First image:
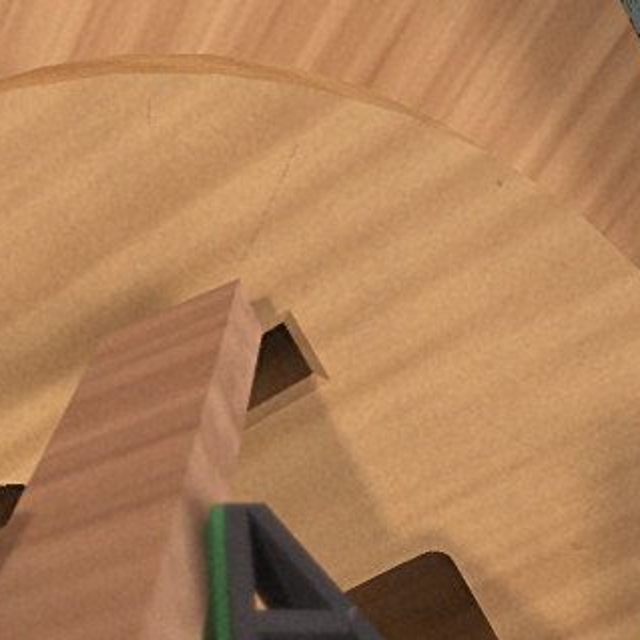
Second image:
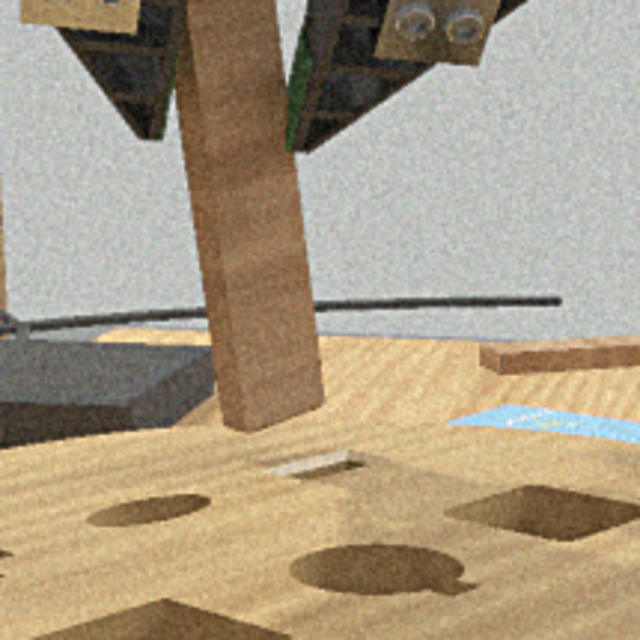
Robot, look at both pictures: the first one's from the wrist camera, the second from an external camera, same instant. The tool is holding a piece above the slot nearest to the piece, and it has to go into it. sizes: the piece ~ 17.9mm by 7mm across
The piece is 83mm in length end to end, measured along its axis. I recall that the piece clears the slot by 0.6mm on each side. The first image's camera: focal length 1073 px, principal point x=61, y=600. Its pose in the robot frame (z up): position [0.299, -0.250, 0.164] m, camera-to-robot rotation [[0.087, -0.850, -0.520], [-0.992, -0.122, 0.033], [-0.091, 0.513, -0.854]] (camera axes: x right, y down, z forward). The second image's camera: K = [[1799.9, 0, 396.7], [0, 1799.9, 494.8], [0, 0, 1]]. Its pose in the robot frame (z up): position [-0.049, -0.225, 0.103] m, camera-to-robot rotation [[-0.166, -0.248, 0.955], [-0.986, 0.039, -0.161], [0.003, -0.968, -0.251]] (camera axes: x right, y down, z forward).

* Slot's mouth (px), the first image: x=233, y=390
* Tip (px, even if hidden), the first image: x=182, y=331
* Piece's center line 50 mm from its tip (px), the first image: x=101, y=556
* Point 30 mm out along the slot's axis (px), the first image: x=246, y=488
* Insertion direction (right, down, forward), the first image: [0.09, -0.51, 0.85]
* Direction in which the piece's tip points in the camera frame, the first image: [0.22, -0.58, 0.79]
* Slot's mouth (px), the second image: x=327, y=464
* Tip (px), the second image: x=275, y=418
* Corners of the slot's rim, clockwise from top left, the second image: x=272, y=470, x=347, y=451, x=381, y=458, x=306, y=478
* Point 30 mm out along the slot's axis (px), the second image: x=326, y=292
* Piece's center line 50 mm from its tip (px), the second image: x=237, y=136
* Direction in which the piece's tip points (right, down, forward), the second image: [0.10, 0.93, 0.36]
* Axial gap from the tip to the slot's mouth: 6 mm
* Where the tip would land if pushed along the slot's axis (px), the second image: x=276, y=454
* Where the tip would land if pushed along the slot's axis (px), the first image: x=181, y=315
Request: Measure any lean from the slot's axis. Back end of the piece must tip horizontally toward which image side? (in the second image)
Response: Right
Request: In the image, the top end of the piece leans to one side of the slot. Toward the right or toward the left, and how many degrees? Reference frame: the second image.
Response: Toward the left, 6°
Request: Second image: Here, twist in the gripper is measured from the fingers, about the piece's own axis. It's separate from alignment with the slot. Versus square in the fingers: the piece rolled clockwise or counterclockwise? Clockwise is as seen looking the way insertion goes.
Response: Counterclockwise
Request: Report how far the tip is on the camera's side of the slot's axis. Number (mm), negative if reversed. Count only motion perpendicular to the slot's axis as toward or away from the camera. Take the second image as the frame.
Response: -8
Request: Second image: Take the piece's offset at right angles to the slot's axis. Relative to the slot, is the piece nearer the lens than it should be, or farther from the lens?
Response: Farther
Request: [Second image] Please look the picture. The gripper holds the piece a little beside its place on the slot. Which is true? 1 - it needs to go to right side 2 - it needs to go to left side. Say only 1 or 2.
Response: 1
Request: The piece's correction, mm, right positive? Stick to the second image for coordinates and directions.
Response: 9 mm
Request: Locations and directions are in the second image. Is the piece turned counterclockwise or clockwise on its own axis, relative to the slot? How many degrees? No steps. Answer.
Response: Clockwise, 7°
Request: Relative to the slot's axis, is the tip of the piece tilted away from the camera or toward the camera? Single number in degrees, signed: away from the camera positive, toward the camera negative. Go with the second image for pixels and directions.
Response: +7
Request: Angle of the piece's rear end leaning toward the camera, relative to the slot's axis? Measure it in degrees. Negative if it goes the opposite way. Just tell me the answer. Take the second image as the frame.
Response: +7
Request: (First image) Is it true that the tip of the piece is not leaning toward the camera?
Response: No
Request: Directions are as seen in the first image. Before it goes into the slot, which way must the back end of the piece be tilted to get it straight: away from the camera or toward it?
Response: The back end must be tilted 4° toward the camera.
